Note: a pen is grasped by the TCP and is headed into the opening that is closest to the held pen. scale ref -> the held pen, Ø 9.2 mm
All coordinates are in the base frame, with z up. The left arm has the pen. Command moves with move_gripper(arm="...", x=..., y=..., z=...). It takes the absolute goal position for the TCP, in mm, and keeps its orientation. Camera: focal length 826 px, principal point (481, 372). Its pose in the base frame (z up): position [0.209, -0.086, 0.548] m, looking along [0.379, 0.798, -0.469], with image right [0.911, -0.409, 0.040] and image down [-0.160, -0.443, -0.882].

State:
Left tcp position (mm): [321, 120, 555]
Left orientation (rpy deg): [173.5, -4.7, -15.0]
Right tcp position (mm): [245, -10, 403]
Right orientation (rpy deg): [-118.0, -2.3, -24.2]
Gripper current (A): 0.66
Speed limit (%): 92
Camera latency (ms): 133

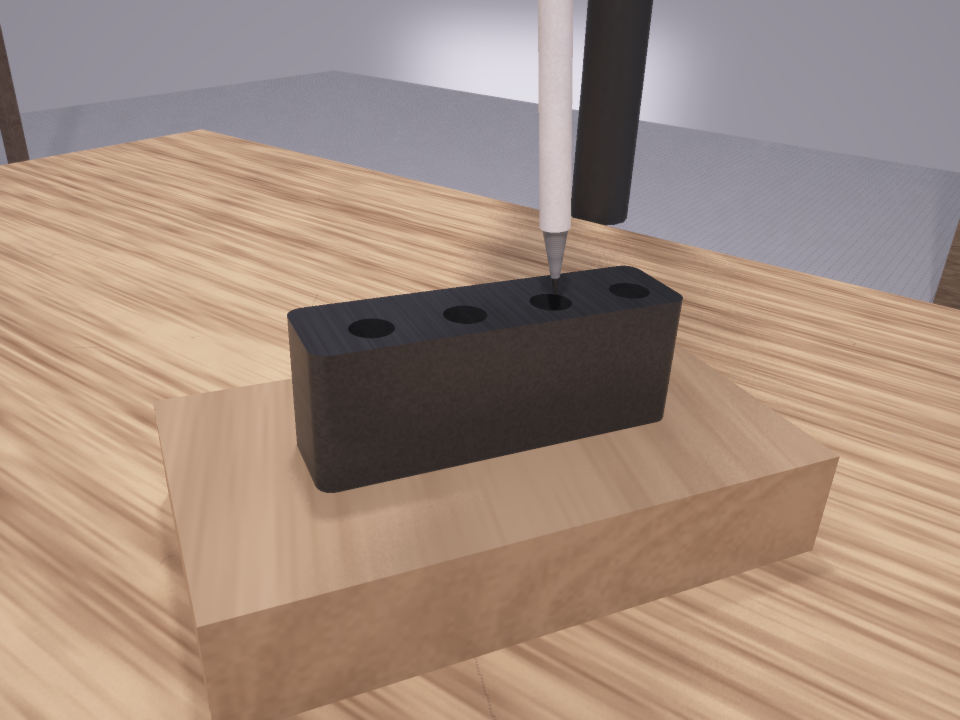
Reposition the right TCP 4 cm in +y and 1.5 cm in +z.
move_gripper(arm="right", x=245, y=30, z=418)
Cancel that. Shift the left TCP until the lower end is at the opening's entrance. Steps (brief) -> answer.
Now at [321, 120, 555]
Move by [0, 3, -4]
x: 321 + 0 = 321
y: 120 + 3 = 123
z: 555 - 4 = 551
So: move_gripper(arm="left", x=321, y=123, z=551)
